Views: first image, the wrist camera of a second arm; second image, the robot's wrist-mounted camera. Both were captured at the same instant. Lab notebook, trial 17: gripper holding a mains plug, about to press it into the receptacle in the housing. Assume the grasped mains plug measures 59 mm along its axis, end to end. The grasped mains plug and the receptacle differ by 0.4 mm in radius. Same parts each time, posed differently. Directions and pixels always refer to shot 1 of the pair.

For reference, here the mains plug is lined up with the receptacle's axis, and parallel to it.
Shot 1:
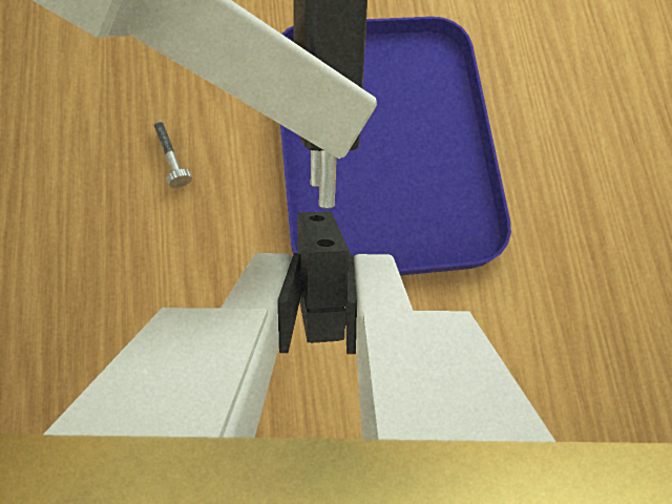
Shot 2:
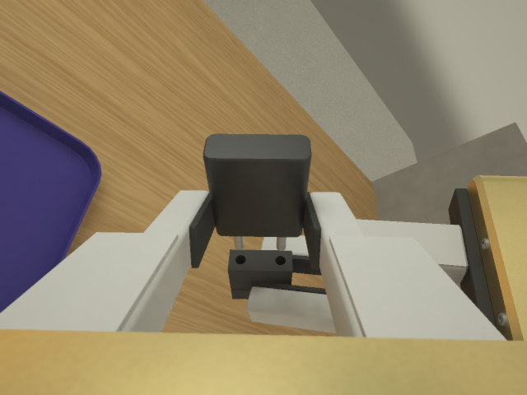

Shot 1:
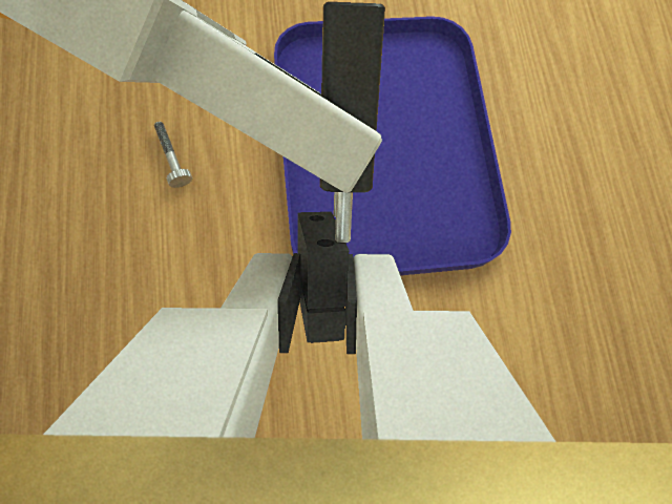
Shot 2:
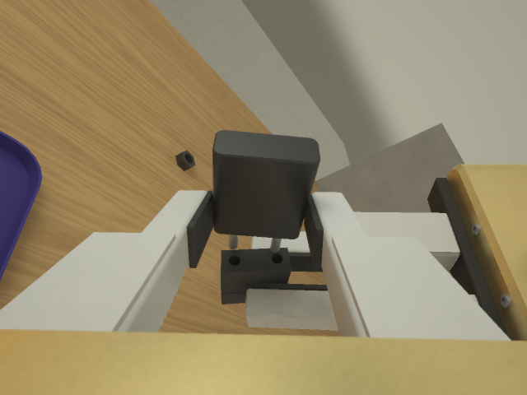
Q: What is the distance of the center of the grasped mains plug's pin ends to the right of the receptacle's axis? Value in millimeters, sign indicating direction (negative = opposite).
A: 6.1

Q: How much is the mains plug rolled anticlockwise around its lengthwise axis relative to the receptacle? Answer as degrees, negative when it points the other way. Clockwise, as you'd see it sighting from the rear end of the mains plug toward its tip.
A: -8

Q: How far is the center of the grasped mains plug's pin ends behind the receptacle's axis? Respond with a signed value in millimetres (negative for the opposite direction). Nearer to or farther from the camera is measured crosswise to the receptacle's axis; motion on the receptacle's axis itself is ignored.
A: 1.5
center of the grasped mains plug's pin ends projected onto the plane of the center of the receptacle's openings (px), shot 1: (341, 228)
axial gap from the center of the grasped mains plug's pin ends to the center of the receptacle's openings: 0.2 mm
